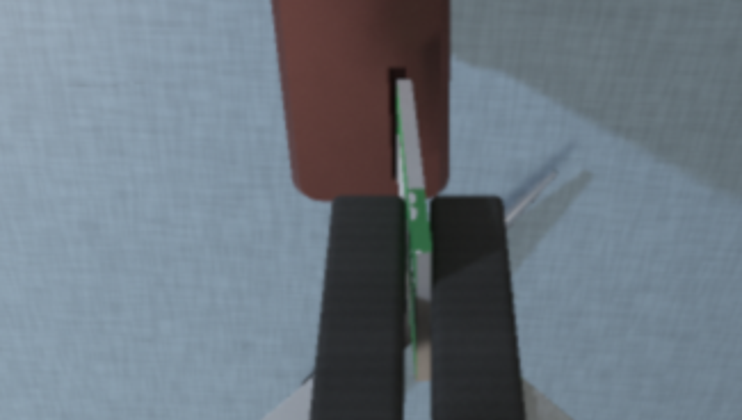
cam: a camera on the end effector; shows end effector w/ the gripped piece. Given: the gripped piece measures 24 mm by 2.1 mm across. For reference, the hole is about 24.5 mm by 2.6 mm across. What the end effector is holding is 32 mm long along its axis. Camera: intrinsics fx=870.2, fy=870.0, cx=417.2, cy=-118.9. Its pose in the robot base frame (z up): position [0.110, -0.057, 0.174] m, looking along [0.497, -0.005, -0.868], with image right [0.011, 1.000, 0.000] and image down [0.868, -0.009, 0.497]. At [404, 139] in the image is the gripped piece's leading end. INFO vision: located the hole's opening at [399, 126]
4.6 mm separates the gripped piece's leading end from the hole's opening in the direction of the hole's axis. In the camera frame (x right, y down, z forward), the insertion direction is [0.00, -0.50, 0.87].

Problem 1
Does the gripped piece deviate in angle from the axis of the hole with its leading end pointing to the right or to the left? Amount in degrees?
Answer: Left, 5 degrees
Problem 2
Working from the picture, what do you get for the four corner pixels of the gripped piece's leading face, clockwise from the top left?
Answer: [397, 79], [410, 78], [411, 195], [399, 196]
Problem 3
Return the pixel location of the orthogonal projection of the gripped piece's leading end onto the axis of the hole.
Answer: [398, 147]
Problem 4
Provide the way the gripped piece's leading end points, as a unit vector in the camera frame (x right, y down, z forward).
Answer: [-0.09, -0.44, 0.89]
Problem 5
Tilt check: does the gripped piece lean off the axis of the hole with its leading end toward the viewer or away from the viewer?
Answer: Away
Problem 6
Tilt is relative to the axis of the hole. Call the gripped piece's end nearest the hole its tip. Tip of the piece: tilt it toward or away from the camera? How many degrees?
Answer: Toward, 4°
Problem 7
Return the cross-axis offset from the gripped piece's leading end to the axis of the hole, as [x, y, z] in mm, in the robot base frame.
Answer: [1.7, -1.0, 0.0]
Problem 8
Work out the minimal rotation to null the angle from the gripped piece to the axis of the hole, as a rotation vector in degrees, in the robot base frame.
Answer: [5, 4, 0]
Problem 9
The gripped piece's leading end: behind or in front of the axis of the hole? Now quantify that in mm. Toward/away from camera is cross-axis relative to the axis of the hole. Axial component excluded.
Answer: In front, 1.7 mm
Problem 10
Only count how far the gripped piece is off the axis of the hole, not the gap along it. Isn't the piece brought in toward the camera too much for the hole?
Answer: Yes
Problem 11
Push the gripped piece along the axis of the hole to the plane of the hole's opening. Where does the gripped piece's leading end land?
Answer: [405, 118]
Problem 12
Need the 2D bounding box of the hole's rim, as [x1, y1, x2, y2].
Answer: [389, 69, 408, 178]
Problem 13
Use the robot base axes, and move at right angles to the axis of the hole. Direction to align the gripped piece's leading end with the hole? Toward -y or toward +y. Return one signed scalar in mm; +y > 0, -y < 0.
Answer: -1.0
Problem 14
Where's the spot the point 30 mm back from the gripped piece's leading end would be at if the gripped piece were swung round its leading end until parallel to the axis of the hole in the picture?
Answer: [401, 316]
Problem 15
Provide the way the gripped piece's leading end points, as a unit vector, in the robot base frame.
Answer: [0.06, -0.09, -0.99]
